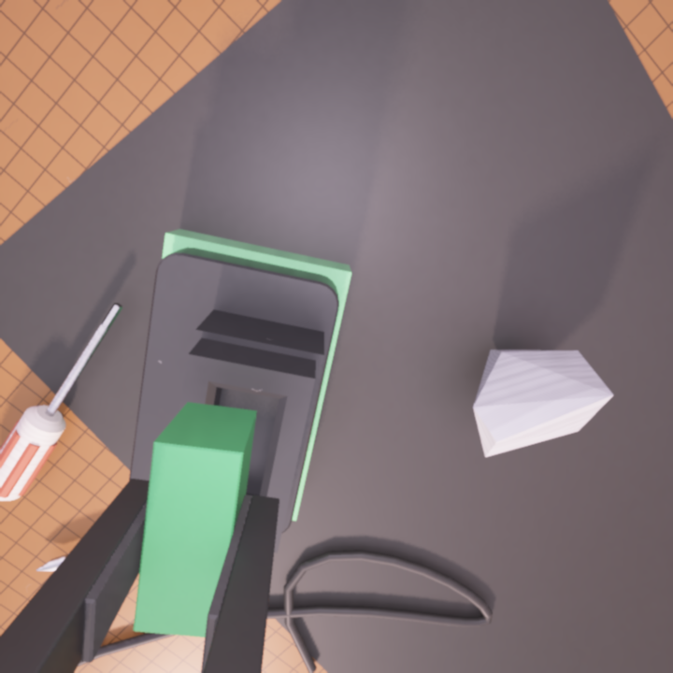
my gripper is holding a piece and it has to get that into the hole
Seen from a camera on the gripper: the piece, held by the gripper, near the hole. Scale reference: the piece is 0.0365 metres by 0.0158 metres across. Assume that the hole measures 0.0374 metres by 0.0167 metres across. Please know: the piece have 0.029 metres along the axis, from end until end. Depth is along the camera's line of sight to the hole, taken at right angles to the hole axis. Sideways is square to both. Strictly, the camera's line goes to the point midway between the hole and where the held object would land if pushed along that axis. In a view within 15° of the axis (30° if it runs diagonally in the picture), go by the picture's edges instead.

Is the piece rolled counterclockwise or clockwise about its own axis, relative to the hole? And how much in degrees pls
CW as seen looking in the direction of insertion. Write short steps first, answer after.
Across its leading end, its midline runs from [179, 477] to [247, 485]
Matched to the hole, that would run from [179, 475] to [246, 487]
So it's rolled about 3° counterclockwise
Answer: Counterclockwise, 3 degrees

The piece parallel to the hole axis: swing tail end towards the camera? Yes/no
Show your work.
If it were straight, the piece would be seen about 32° from end-on
It's seen about 24° from end-on
Its tail end leans 32 - 24 = 8° towards the camera, so its leading end points away from the camera
Answer: No

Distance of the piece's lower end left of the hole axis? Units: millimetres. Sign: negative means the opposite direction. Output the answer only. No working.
+3.4

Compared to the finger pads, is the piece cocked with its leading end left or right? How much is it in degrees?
Left, 2 degrees

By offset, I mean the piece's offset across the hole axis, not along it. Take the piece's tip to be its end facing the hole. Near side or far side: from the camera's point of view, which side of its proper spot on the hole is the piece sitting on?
Near side

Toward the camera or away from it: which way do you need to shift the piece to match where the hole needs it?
Away

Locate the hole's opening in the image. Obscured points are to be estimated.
[235, 459]

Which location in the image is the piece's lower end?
[213, 481]

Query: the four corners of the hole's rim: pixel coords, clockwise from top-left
[215, 389], [278, 401], [254, 523], [194, 513]

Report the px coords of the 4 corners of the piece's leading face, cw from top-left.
[187, 401], [257, 410], [237, 557], [170, 550]

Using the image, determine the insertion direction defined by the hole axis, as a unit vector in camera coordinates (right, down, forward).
[-0.02, -0.26, 0.96]

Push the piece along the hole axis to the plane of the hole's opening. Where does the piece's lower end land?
[226, 444]

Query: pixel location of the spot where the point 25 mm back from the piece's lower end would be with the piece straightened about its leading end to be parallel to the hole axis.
[187, 550]
